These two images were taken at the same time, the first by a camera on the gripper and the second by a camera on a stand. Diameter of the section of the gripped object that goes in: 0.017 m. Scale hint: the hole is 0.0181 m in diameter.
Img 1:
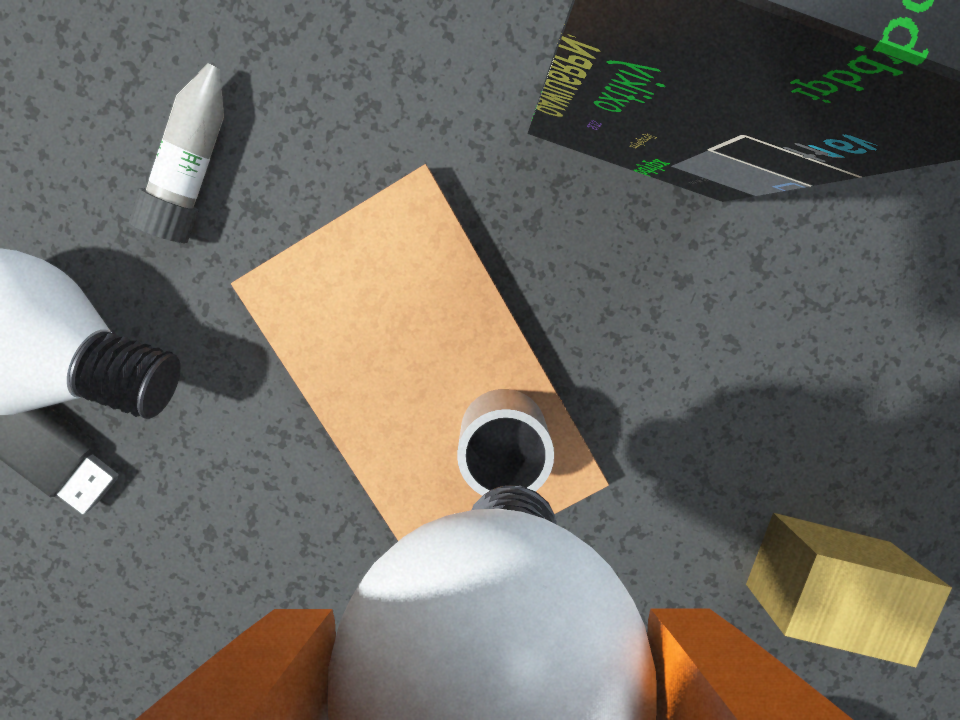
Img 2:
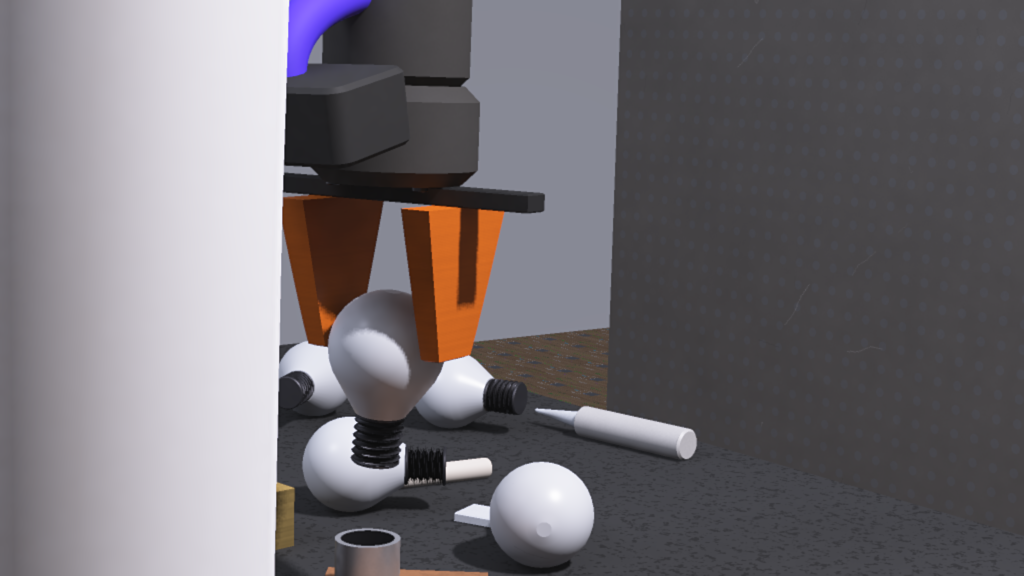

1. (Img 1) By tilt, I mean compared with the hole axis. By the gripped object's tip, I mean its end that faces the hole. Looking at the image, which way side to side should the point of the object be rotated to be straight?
Left
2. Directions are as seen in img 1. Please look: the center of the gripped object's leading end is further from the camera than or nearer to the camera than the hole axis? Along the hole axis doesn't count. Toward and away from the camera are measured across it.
Further
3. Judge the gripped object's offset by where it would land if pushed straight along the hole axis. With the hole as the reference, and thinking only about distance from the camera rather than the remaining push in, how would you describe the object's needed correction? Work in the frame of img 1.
Closer to the camera
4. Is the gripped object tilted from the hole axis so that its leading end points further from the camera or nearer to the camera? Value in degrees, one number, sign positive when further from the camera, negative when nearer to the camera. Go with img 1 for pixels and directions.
1
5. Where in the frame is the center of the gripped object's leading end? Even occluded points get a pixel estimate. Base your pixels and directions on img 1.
(512, 525)
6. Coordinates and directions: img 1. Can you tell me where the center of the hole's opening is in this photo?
(505, 456)
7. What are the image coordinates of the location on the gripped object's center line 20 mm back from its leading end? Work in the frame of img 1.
(504, 584)
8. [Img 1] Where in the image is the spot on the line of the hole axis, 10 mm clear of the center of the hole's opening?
(506, 472)
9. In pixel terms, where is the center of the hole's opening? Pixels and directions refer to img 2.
(367, 537)
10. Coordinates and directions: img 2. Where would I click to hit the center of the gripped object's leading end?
(375, 461)
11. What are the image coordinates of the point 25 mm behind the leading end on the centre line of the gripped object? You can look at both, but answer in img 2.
(382, 390)
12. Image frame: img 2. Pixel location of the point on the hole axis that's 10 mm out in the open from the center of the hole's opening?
(368, 508)
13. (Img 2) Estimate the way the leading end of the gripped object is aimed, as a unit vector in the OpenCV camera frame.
[-0.12, 0.97, 0.20]
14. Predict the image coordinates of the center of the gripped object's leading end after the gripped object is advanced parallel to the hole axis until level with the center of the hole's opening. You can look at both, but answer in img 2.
(373, 534)
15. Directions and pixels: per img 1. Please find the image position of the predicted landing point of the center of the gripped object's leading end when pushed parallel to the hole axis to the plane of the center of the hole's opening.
(508, 474)
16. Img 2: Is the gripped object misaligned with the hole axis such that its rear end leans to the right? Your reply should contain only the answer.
Yes
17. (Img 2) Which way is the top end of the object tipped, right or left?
It's tipped right.
